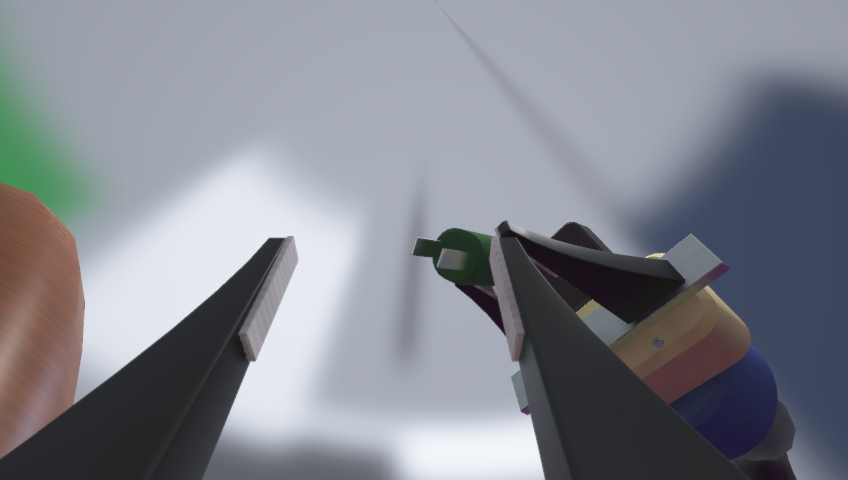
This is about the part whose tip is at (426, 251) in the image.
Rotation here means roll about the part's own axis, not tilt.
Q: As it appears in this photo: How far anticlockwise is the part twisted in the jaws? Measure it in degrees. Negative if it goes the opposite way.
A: 29

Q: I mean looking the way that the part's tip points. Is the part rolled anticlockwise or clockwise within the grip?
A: Clockwise
